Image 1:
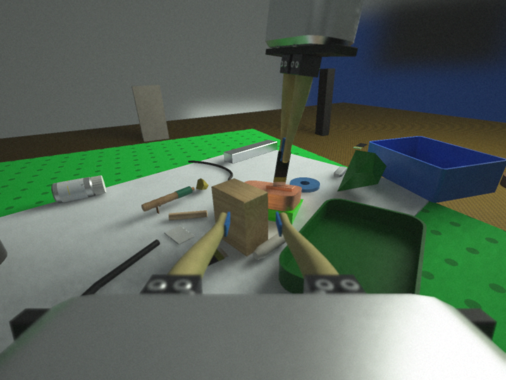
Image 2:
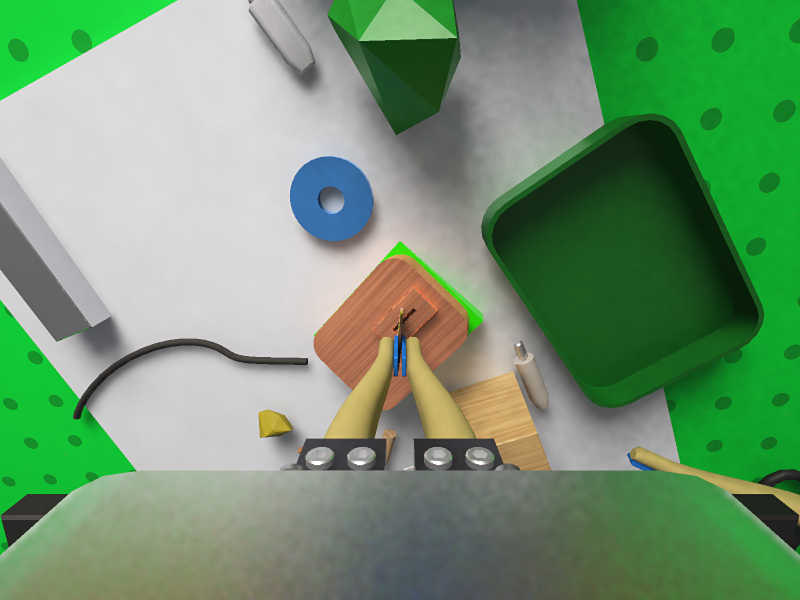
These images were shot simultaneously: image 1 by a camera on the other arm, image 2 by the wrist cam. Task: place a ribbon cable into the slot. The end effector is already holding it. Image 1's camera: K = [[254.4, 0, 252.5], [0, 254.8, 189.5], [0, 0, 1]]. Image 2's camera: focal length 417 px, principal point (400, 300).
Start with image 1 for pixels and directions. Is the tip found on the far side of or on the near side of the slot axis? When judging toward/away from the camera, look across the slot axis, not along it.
Far side
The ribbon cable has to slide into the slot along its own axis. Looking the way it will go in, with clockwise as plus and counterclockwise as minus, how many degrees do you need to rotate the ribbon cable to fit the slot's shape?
+37°
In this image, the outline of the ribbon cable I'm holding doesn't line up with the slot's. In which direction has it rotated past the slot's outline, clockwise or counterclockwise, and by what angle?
Counterclockwise, 37°.
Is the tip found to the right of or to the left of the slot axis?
Left
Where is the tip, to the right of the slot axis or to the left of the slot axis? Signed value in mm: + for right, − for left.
-2
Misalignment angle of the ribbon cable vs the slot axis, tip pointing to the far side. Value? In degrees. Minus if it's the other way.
11
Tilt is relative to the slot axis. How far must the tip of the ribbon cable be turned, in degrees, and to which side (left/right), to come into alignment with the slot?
5 degrees, right
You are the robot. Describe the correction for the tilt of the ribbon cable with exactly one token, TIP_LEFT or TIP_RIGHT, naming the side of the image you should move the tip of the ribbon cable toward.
TIP_RIGHT
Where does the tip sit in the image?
(279, 185)
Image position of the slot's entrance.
(280, 185)
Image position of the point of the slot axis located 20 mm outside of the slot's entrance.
(282, 168)
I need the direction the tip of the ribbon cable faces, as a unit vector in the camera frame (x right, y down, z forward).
[-0.11, 0.90, 0.42]
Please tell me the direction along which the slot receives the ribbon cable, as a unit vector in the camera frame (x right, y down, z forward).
[-0.05, 0.97, 0.24]
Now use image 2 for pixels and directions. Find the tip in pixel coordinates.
(400, 323)
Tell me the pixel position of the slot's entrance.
(403, 320)
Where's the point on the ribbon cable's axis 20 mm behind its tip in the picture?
(400, 336)
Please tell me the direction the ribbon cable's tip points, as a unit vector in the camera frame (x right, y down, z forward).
[0.00, -0.24, 0.97]
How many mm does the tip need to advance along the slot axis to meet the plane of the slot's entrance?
0 mm
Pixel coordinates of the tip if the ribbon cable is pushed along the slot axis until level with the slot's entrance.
(400, 322)
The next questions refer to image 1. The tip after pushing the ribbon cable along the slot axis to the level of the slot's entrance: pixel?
(279, 185)
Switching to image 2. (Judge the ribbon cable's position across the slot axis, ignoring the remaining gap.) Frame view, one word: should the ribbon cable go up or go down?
up
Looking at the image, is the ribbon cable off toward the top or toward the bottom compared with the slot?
It's off toward the bottom of the image.
